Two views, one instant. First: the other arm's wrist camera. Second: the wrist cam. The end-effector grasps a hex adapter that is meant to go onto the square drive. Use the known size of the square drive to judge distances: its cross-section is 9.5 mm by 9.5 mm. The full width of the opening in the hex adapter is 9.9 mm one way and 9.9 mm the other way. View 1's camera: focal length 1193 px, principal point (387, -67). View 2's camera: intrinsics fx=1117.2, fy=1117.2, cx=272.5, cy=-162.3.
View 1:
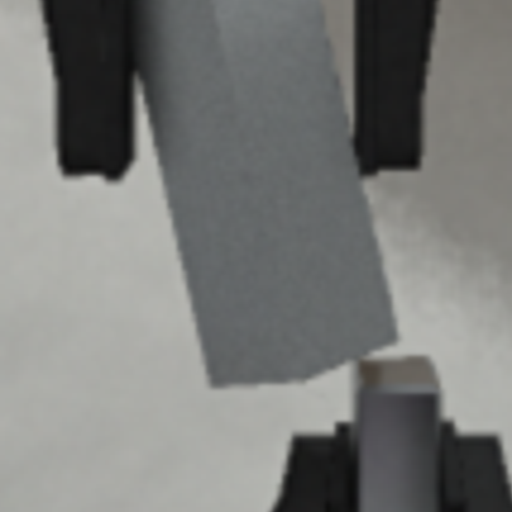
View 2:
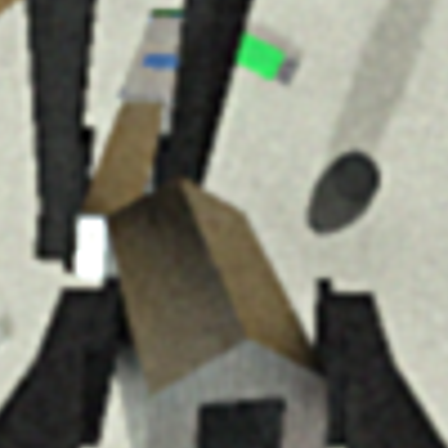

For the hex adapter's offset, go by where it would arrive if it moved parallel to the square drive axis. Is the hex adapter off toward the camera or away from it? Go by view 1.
toward
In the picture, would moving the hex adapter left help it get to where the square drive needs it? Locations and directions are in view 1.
No
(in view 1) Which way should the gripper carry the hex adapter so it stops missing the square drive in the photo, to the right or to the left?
It should carry it to the right.
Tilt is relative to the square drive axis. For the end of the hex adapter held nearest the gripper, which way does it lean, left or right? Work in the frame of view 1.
left
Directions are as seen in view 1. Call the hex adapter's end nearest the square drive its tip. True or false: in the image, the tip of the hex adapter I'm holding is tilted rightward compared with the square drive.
True
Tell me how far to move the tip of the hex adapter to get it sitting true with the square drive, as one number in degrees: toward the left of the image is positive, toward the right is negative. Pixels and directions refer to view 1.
13°
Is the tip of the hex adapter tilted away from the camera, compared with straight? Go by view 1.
No
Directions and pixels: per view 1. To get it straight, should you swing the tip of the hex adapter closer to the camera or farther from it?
farther
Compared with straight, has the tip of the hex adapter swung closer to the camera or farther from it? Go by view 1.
closer
